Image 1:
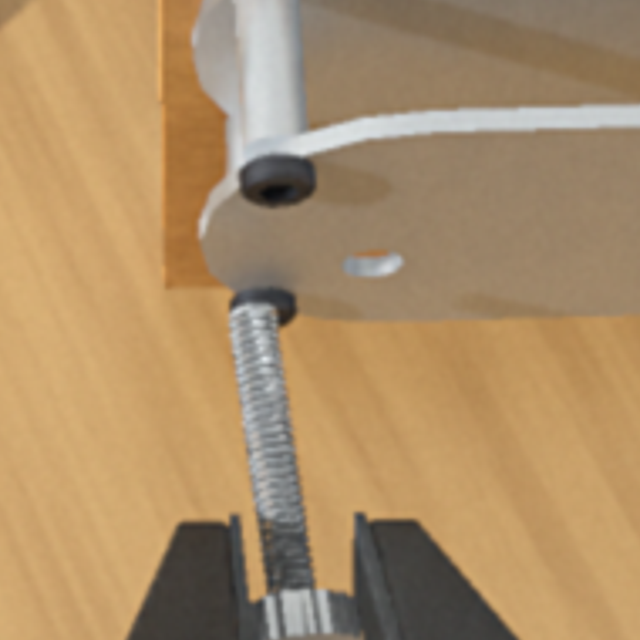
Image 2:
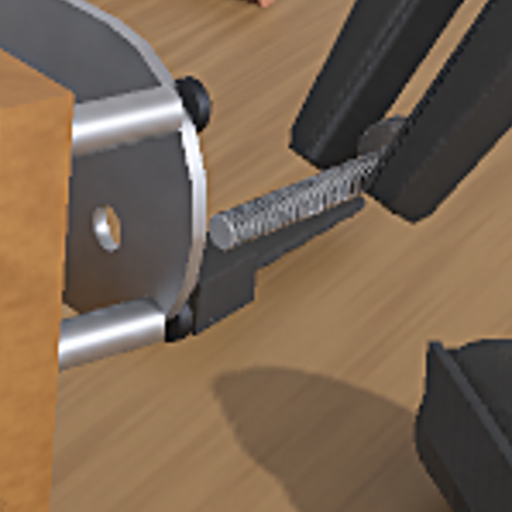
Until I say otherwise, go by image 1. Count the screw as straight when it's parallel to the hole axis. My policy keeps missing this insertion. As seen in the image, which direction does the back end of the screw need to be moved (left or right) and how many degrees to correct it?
Left, 5 degrees
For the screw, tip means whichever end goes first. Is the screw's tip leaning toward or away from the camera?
It's leaning away from the camera.
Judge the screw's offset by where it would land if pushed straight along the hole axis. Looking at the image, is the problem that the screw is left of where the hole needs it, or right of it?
It's left of it.
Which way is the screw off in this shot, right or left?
It's off to the left.
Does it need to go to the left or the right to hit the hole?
right
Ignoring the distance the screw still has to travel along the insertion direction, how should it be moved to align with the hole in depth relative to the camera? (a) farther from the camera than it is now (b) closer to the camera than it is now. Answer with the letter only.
a
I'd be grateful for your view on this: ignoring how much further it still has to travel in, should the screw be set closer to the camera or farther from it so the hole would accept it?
farther
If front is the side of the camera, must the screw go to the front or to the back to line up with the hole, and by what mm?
To the back, 3 mm.
